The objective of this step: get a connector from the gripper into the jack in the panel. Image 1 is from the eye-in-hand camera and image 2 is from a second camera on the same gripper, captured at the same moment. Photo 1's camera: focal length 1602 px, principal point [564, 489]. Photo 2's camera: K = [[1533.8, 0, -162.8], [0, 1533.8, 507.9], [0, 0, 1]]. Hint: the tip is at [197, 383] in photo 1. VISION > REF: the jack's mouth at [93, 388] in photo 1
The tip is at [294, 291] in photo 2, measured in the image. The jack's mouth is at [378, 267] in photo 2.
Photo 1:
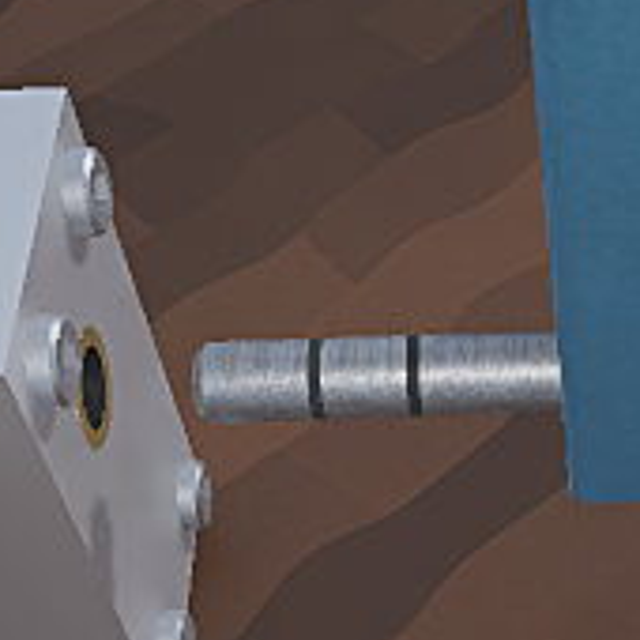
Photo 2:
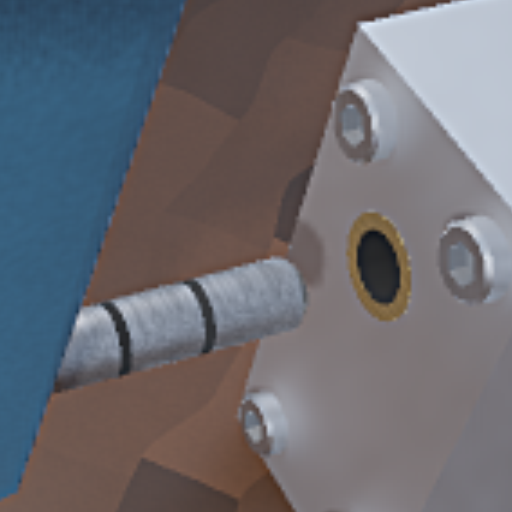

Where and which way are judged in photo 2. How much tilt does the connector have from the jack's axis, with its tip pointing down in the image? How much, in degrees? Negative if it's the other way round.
0

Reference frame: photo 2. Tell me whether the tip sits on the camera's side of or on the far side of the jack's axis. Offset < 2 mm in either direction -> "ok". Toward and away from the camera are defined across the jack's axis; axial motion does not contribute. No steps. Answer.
ok

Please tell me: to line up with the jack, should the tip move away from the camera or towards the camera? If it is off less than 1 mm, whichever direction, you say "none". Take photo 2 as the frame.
none
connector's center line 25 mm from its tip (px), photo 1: [518, 372]
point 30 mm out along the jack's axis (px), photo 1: [479, 374]
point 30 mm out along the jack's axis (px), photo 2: [55, 352]
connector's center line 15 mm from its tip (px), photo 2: [132, 333]
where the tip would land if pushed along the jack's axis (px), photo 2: [378, 268]
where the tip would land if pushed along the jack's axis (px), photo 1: [93, 387]
